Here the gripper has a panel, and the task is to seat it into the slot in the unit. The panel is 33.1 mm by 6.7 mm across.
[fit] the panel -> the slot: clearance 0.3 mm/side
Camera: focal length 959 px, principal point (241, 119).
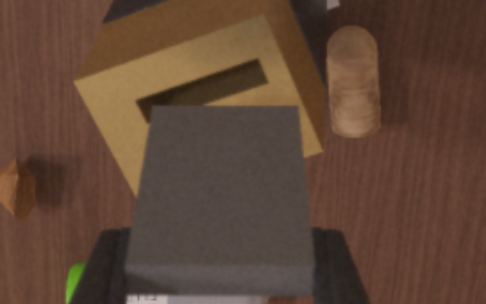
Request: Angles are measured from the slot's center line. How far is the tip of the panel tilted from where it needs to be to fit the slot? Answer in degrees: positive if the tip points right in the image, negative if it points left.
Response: -5°
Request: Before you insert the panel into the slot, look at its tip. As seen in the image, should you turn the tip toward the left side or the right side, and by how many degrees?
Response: The right side, 5 degrees
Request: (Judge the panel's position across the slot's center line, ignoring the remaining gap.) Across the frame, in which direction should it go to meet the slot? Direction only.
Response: left
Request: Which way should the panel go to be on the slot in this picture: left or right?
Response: left
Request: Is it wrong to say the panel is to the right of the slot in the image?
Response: No
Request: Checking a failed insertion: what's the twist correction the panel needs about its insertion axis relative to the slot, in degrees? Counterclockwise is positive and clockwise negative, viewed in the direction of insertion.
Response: 23°
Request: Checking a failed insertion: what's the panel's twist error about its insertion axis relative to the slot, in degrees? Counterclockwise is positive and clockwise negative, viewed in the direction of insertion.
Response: -23°
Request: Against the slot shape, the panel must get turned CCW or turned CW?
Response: CCW
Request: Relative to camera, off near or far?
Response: Near
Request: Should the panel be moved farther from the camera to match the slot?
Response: Yes
